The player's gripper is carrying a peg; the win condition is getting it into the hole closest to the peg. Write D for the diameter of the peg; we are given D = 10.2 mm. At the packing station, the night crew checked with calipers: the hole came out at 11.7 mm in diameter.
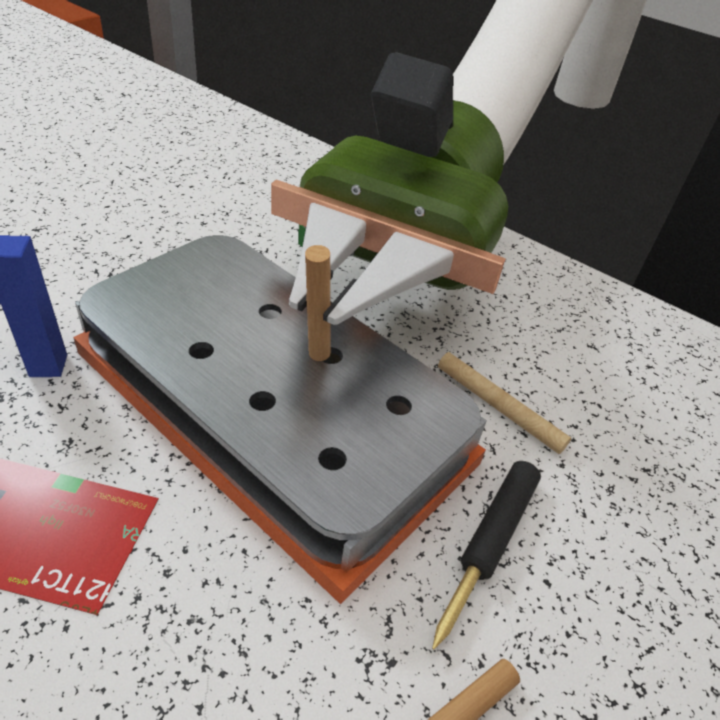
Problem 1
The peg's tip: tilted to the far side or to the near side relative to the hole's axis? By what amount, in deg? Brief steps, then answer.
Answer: If it were straight, the peg would be seen about 46° from end-on
It's seen about 39° from end-on
Its top leans 46 - 39 = 7° to the near side, so its tip points to the far side
Final answer: far side, 7°

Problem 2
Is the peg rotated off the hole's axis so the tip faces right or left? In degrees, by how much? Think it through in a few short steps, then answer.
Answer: Tip at [319, 352]
50 mm back along its center line: [318, 275]
If it were straight, that would be at [325, 266]
The difference has a component of 7.0 px left
At about 2.41 px/mm, that's 7.0 / 2.41 = 2.9 mm
Its top leans asin(2.9 / 50) = 3° that way, so its tip points right
Final answer: right, 3°

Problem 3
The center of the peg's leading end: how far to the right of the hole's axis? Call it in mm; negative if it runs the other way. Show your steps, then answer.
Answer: Tip at [319, 352], hole at [330, 355]
Gap along the axis ≈ 0.8 mm
Pushed straight in, it lands at [319, 353]
Its miss has a component of 11.3 px left
Scale that way ≈ 2.11 px/mm
Offset = 11.3 / 2.11 = 5.4 mm
Final answer: -5.4
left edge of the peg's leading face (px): [308, 352]
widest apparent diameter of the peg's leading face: 21 px
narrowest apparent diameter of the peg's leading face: 16 px
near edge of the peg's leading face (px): [318, 361]
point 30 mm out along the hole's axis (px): [335, 306]
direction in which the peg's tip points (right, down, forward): [-0.04, 0.63, 0.78]
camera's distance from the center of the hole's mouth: 30.1 cm
